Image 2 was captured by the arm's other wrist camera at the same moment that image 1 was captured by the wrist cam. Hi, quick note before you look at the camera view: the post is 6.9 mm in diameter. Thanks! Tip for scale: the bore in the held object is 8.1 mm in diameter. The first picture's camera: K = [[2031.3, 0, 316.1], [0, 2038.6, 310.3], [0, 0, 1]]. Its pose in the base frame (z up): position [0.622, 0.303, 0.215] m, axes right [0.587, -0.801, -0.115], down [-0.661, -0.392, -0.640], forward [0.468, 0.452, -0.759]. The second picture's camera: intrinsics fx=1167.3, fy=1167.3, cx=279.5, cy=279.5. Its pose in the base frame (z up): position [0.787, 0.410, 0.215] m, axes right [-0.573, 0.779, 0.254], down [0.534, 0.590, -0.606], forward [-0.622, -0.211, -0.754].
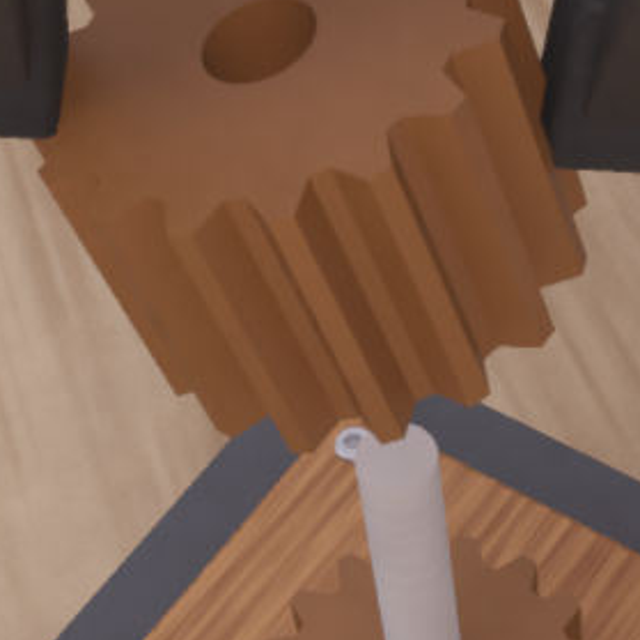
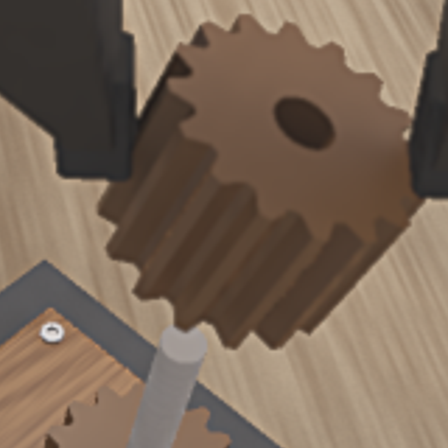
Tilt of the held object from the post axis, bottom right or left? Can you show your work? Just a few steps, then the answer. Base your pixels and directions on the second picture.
Bottom at [221, 238]
20 mm back along its center line: [292, 139]
If it were straight, that would be at [259, 128]
The difference has a component of 35.5 px right
At about 8.65 px/mm, that's 35.5 / 8.65 = 4.1 mm
Its top leans asin(4.1 / 20) = 12° that way, so its bottom points left
Final answer: left
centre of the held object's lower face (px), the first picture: [365, 264]
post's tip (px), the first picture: [395, 455]
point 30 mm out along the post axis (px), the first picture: [359, 207]
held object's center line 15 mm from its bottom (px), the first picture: [298, 123]
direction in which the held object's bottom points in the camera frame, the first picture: [0.32, 0.62, 0.72]
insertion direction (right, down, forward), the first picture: [0.12, 0.64, 0.76]
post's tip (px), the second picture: [184, 343]
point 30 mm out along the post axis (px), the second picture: [230, 206]
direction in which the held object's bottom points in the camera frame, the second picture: [-0.45, 0.55, 0.71]
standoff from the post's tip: 23.9 mm
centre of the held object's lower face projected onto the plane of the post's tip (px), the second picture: [185, 343]
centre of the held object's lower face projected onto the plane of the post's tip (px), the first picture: [393, 456]
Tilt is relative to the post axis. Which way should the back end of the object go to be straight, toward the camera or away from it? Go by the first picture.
Toward the camera, by 2°.
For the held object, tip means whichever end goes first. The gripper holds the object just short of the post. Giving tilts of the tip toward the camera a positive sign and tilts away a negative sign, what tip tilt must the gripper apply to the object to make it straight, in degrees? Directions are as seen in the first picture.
-2°
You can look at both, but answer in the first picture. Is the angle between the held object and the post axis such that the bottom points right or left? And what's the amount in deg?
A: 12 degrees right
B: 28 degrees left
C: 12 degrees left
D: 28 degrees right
A
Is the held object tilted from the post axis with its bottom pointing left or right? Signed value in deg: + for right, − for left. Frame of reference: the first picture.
12
